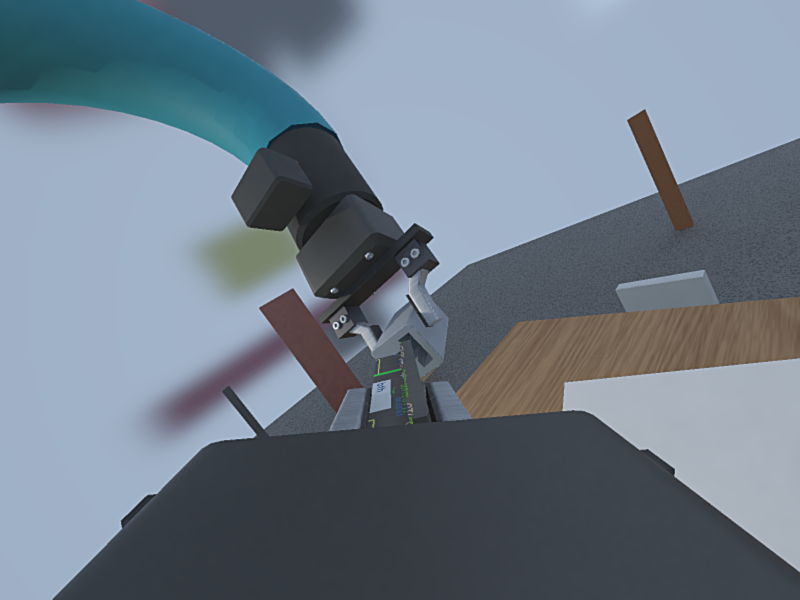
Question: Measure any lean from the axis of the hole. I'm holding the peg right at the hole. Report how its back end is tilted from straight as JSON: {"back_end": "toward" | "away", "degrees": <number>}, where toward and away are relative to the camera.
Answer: {"back_end": "toward", "degrees": 16}
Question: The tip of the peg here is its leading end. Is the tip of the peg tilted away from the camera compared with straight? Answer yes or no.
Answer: yes
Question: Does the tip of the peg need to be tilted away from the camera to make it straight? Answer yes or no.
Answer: no
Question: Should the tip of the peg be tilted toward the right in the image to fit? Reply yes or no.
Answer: yes
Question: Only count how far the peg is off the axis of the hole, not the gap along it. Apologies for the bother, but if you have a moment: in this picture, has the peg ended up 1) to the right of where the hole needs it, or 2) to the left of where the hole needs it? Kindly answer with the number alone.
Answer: 2
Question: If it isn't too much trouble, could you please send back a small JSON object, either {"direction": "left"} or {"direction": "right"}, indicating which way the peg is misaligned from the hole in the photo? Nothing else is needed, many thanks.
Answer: {"direction": "left"}
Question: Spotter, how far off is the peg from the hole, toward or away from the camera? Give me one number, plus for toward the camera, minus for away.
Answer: +4.5 mm
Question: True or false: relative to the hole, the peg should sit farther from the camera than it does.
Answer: True
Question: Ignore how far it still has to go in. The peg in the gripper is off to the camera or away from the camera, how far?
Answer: To the camera, 4.5 mm.
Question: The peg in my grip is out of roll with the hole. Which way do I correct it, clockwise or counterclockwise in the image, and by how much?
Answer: Counterclockwise, by 30°.
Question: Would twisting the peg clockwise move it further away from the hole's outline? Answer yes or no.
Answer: Yes
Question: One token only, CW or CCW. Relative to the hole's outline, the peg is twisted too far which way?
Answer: CW
